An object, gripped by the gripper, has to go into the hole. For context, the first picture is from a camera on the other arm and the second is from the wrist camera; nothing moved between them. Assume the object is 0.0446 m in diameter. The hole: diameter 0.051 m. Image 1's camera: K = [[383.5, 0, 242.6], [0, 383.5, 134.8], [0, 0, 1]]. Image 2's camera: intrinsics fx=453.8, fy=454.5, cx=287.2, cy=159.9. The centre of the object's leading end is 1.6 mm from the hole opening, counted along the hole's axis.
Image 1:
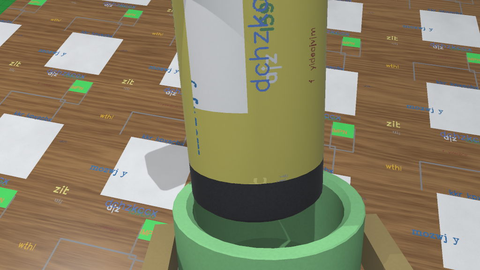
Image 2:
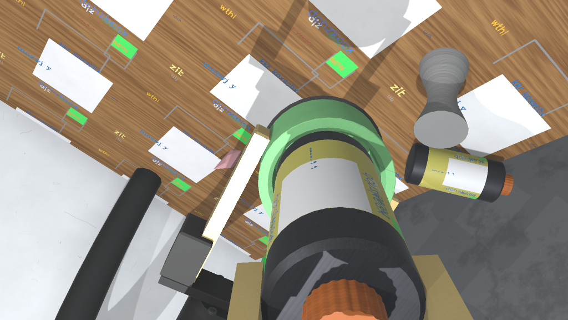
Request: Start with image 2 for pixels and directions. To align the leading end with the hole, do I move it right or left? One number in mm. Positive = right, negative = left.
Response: +0.1
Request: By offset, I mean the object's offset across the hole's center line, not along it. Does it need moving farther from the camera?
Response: Yes.
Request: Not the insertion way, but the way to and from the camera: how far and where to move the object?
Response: 5.0 mm farther from the camera
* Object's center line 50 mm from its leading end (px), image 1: (251, 43)
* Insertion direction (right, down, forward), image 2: [0.00, -0.36, 0.93]
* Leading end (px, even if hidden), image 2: (325, 176)
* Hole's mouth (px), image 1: (267, 198)
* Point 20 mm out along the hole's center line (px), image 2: (330, 203)
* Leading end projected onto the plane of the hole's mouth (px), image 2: (324, 174)
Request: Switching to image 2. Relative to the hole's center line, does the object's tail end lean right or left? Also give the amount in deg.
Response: Left, 1°
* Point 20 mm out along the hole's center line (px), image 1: (266, 143)
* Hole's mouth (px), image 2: (326, 184)
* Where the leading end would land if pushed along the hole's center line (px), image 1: (257, 193)
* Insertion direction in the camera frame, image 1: [0.03, 0.94, 0.34]
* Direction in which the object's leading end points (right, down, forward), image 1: [0.05, 0.94, 0.35]
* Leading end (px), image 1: (257, 189)
